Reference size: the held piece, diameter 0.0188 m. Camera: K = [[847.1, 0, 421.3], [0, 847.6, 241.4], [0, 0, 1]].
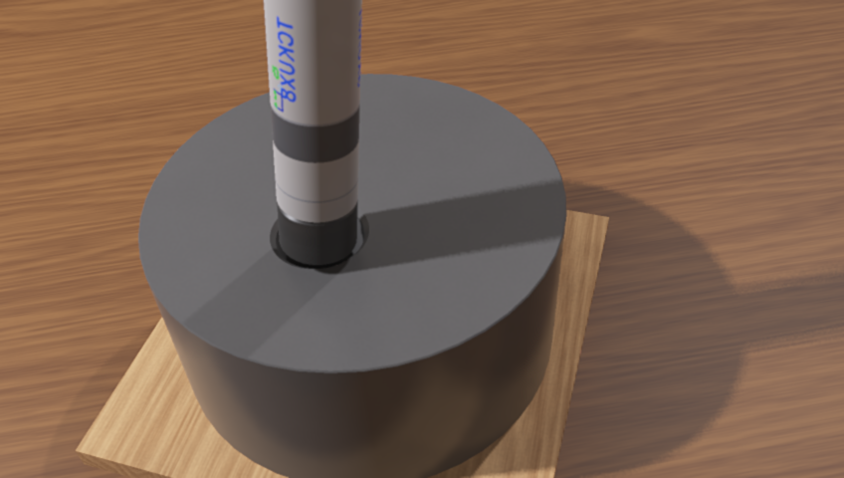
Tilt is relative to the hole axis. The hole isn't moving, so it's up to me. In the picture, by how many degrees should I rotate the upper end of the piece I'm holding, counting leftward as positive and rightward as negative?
6.8°
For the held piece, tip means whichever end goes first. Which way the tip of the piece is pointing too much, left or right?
It points too much to the left.
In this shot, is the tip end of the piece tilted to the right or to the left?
It's tilted to the left.
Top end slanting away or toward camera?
away
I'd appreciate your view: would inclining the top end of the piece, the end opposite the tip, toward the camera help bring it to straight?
Yes
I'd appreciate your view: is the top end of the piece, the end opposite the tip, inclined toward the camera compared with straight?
No
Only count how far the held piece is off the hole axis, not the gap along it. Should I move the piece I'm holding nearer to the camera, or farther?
I should move it farther.
